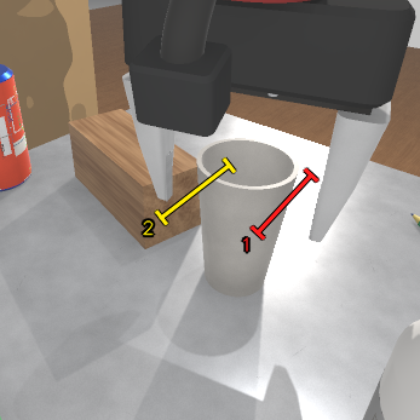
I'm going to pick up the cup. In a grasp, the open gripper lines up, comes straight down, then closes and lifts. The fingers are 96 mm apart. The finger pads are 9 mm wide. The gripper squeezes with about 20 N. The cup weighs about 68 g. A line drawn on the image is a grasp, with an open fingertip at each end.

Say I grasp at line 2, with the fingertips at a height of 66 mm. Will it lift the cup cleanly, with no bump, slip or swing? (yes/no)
no
